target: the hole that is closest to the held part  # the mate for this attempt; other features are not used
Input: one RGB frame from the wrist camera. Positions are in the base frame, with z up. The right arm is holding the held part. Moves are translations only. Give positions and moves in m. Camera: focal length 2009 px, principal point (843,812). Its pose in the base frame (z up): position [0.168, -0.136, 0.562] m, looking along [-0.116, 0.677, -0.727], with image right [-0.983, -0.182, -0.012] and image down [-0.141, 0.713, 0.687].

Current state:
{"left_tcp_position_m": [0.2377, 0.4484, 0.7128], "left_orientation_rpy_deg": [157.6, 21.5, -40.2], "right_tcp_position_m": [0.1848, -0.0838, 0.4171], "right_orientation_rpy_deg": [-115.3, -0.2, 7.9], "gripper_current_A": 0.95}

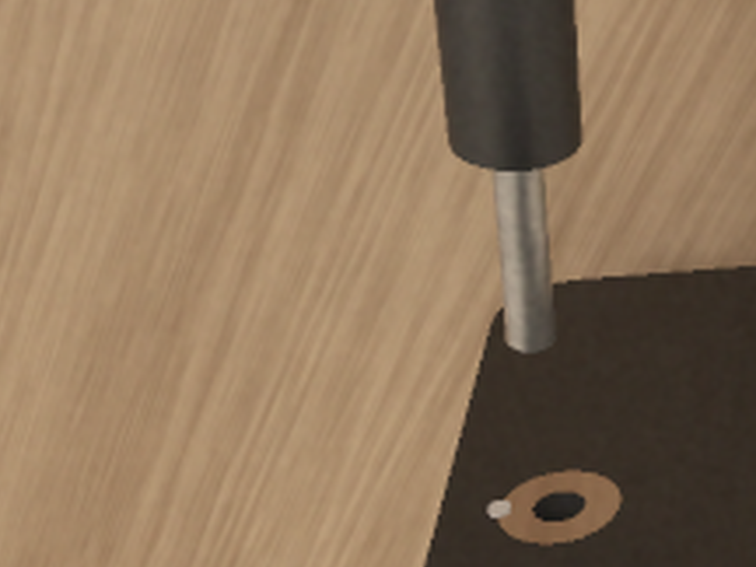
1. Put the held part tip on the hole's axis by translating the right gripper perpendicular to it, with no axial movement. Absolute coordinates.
[0.1842, -0.0840, 0.4226]
